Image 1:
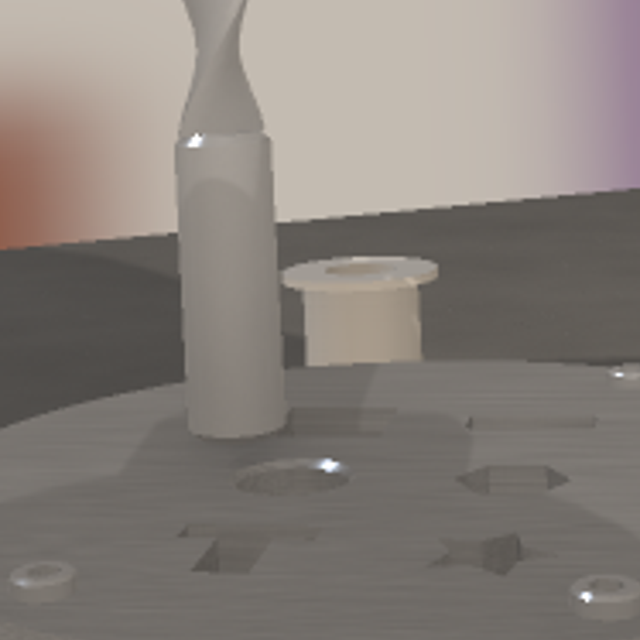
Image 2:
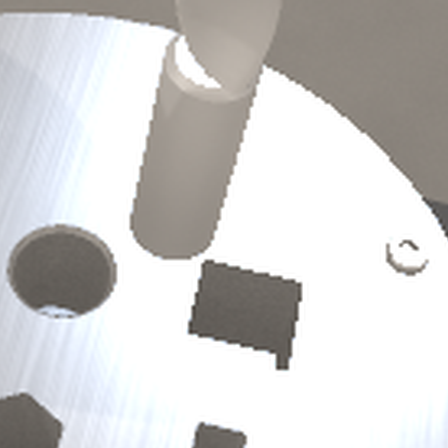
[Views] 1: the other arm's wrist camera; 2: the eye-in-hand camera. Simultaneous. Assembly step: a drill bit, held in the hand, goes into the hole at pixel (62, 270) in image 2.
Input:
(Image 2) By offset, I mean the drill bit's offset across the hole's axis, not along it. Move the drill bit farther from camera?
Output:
No
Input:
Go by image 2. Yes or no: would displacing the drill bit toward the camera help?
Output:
Yes
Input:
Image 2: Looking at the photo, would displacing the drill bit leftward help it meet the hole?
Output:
Yes
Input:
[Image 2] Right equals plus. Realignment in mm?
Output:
-14 mm
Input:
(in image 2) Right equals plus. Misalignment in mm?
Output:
14 mm
